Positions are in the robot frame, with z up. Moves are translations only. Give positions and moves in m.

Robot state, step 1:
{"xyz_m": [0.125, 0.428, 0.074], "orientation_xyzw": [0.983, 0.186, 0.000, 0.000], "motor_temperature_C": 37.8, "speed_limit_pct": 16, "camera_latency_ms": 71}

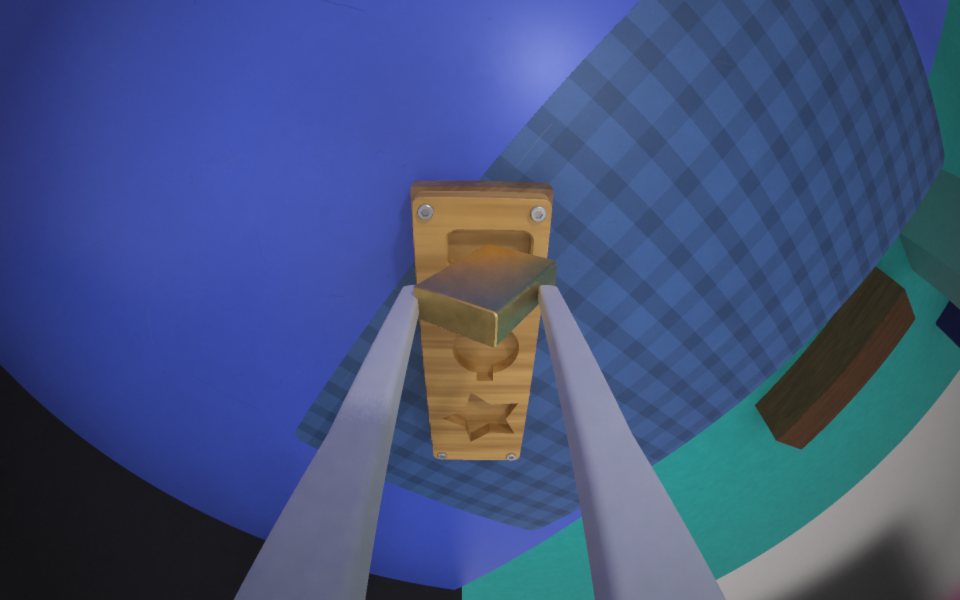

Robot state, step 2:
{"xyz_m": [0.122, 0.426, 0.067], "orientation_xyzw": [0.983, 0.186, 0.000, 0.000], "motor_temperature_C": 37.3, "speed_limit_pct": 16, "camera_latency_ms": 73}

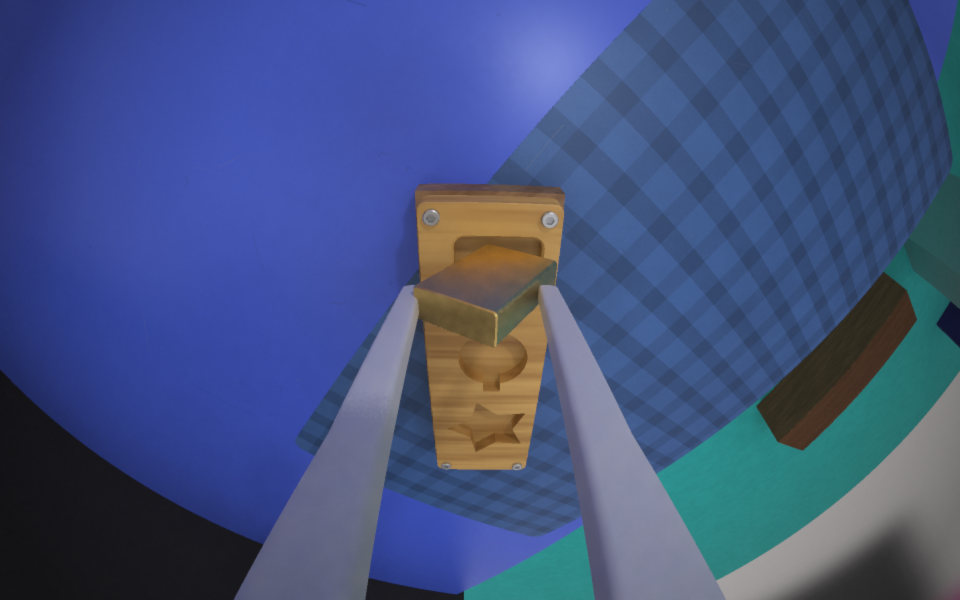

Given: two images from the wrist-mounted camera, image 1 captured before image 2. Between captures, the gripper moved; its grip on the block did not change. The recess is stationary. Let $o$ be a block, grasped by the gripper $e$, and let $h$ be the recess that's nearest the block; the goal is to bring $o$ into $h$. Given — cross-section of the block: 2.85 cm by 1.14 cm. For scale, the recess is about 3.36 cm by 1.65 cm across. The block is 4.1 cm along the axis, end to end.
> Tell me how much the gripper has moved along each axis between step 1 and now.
[-0.003, -0.002, -0.007]
